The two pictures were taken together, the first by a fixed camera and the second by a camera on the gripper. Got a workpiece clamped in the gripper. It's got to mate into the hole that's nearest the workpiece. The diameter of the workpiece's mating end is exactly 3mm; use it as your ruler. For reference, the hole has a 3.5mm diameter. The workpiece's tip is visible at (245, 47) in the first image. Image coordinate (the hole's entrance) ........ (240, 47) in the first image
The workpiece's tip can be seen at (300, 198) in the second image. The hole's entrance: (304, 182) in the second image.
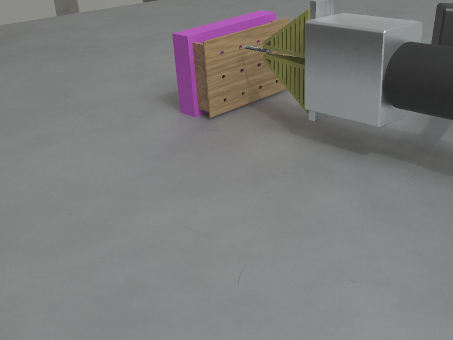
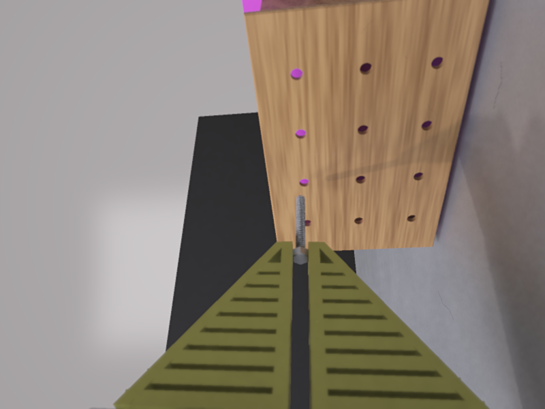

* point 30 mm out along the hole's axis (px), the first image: (267, 52)
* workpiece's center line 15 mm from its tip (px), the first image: (259, 49)
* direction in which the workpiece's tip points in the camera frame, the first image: [-0.69, -0.25, 0.68]
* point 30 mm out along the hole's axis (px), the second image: (306, 247)
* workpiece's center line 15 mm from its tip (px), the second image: (300, 229)
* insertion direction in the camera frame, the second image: [0.04, -0.68, 0.73]
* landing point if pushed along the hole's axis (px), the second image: (300, 184)
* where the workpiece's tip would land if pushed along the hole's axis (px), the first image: (239, 45)
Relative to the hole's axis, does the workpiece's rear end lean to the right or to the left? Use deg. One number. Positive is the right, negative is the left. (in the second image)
-0.7
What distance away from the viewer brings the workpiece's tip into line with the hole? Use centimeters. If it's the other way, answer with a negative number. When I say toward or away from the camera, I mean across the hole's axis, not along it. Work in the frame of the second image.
-0.1
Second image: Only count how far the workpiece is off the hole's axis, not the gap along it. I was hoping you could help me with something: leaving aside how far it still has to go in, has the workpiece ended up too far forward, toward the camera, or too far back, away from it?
back
